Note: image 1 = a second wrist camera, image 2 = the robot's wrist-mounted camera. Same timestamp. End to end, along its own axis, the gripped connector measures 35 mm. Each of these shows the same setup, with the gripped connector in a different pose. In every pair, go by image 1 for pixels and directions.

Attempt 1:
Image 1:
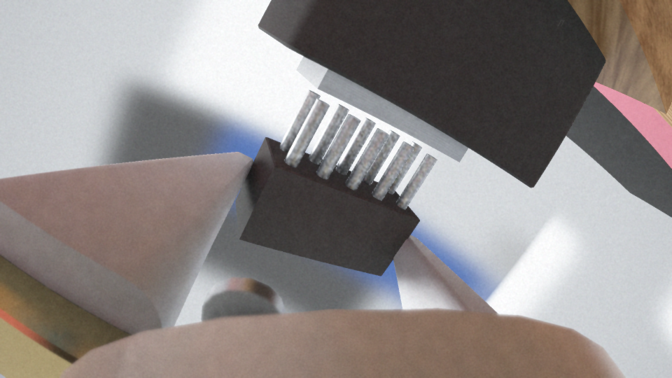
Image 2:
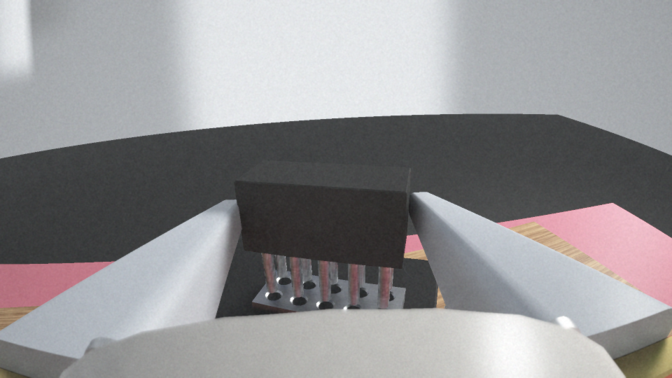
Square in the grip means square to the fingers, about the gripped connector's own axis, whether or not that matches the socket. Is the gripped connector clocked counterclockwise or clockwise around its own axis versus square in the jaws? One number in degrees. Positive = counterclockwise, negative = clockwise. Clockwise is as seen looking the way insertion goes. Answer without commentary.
-16
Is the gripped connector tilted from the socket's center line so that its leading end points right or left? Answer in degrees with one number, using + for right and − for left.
0
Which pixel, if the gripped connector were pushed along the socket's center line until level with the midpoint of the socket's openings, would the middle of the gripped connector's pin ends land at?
[382, 116]

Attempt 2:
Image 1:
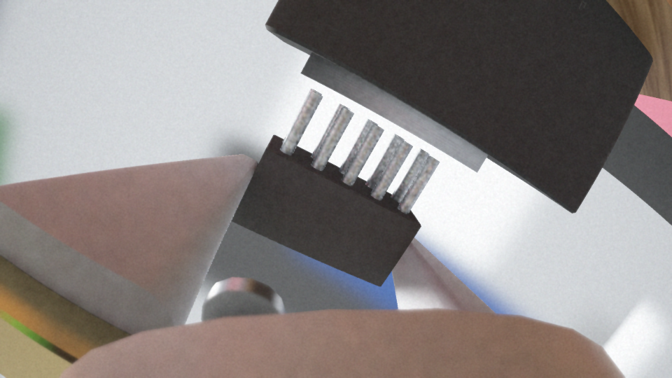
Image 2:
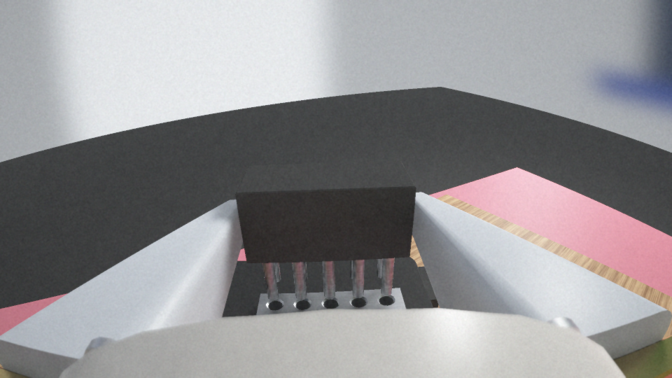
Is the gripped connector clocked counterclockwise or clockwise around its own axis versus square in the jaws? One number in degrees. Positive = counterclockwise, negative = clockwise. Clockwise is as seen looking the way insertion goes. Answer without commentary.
0
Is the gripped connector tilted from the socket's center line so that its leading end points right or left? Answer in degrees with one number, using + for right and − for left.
0
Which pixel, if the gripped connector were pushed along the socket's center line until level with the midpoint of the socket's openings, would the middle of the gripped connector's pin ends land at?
[381, 113]

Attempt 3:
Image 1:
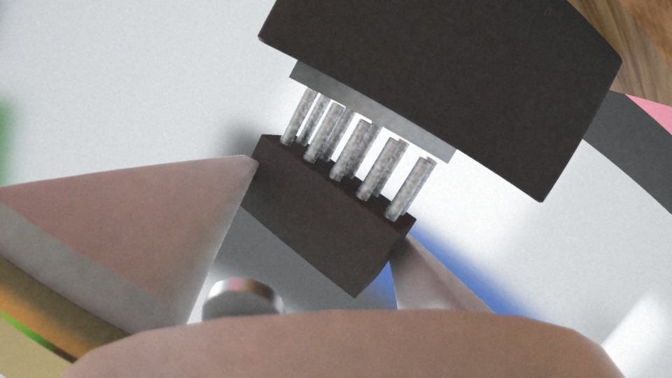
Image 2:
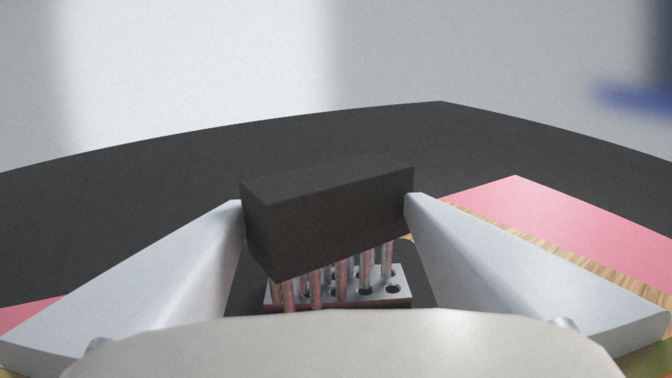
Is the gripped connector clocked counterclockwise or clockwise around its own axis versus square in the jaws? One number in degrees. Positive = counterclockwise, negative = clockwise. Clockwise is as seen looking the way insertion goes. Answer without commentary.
31
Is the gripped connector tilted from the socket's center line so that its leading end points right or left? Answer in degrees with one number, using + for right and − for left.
0
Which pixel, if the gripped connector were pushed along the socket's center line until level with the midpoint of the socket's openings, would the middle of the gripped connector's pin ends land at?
[374, 119]

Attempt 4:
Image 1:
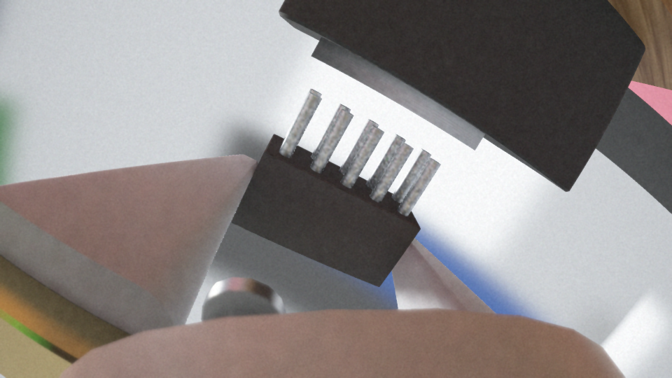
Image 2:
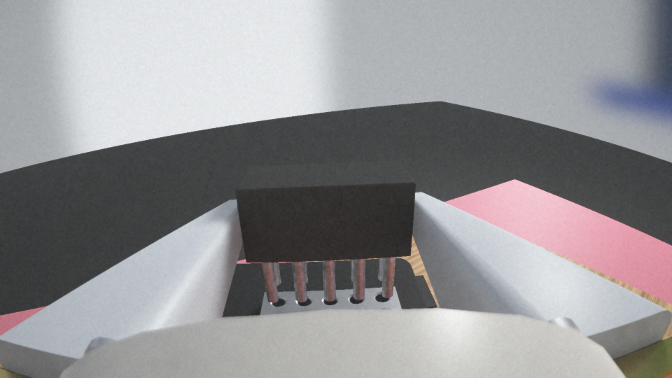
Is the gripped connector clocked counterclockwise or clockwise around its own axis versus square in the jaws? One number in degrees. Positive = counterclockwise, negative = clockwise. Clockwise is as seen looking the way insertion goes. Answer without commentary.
0
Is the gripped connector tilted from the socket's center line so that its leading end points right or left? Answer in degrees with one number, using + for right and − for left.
0
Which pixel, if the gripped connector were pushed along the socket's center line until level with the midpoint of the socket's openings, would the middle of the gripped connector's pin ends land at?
[391, 98]

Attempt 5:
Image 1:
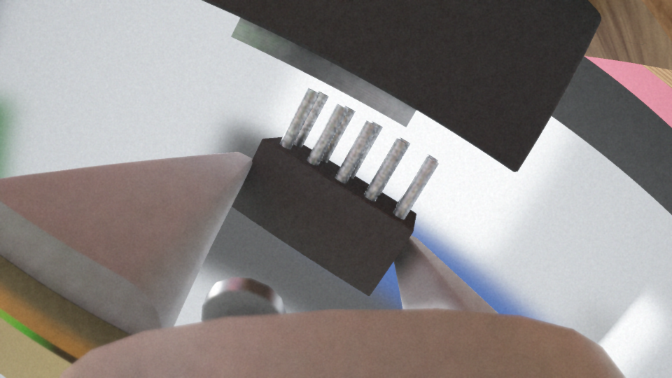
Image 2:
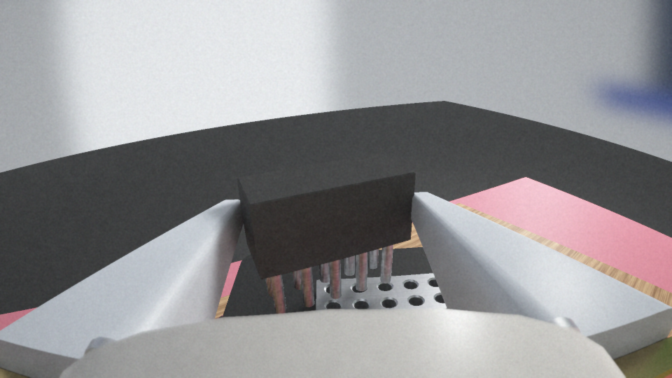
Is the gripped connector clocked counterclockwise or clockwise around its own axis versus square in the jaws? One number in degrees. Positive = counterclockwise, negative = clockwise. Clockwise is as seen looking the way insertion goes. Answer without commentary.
21
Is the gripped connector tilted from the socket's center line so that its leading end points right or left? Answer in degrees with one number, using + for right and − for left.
0
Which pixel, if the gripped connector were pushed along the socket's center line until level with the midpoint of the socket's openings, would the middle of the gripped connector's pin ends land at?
[382, 111]
